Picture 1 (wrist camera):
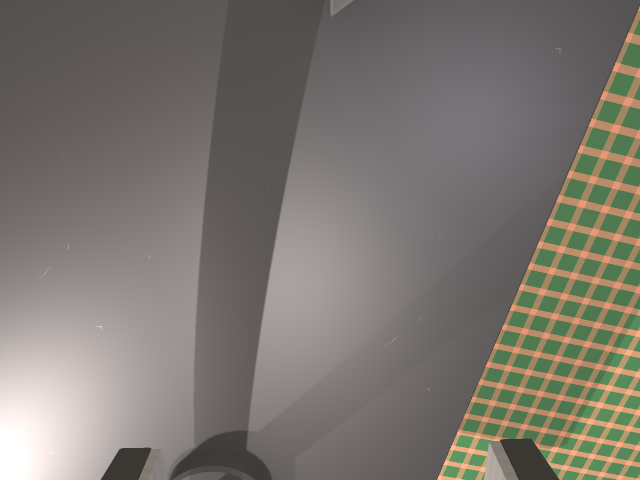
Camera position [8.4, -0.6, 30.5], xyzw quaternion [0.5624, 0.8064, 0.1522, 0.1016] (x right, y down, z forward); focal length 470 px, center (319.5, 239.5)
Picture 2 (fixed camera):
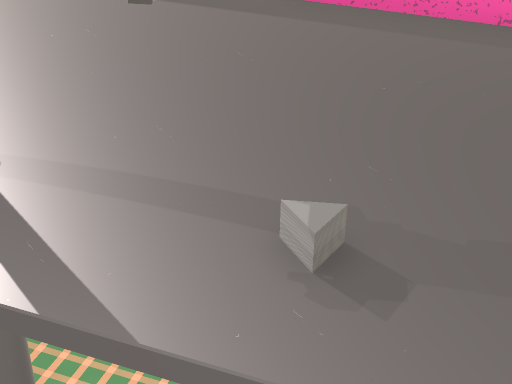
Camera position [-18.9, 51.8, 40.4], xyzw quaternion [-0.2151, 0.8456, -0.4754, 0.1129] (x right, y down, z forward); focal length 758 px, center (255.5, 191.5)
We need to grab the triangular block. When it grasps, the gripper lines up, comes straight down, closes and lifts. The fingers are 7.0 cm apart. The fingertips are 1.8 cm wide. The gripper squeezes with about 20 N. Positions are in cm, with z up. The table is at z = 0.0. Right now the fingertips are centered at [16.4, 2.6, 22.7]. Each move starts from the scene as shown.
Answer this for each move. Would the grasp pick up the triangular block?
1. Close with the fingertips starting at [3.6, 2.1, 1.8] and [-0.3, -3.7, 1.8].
Yes
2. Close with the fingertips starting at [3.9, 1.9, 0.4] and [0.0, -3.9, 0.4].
Yes
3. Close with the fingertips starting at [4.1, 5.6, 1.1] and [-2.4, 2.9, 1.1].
No
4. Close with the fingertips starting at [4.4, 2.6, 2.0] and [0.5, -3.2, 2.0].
Yes
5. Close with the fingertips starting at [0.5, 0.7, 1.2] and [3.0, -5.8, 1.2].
No
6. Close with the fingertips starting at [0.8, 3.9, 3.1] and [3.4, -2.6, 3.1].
Yes
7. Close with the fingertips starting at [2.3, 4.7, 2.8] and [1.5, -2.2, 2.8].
No
